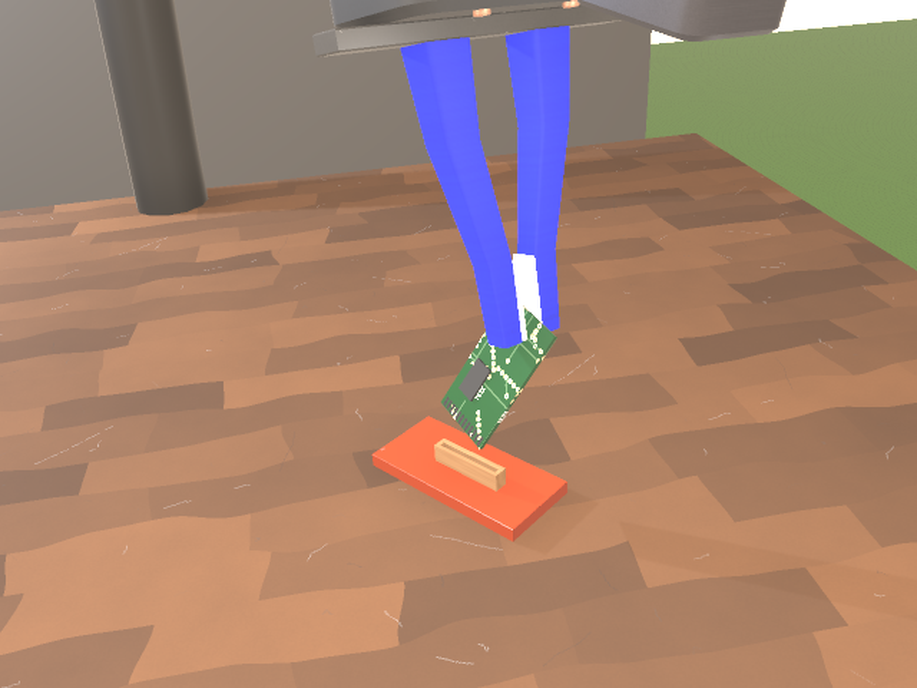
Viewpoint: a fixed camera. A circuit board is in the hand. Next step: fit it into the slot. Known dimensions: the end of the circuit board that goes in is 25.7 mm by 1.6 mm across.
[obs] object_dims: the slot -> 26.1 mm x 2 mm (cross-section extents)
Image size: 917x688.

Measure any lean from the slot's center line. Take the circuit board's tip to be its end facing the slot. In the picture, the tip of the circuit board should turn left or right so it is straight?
right
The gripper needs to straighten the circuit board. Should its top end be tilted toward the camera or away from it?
toward
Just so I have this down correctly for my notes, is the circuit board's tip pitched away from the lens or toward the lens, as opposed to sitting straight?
Toward
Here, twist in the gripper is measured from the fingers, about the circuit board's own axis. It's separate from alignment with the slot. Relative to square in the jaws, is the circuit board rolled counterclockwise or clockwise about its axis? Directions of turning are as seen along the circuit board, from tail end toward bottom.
Clockwise
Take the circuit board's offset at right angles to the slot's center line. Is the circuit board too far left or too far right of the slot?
left
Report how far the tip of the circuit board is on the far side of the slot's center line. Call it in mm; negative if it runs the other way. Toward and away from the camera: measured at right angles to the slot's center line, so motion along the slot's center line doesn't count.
-1
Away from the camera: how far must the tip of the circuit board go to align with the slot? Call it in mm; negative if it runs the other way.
1
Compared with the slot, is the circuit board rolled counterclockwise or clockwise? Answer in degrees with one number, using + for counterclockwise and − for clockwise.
-13
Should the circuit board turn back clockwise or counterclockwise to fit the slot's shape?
counterclockwise
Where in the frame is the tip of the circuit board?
x=460, y=425
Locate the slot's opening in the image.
x=469, y=456
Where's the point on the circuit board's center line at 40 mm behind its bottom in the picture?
x=520, y=334
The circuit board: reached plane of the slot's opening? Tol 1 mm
No
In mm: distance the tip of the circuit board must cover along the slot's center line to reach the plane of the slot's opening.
15 mm
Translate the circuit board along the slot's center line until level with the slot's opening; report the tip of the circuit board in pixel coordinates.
x=463, y=458
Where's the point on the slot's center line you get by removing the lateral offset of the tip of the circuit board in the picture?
x=467, y=423
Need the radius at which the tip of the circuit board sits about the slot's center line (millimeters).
2 mm
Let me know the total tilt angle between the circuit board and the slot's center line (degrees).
34 deg
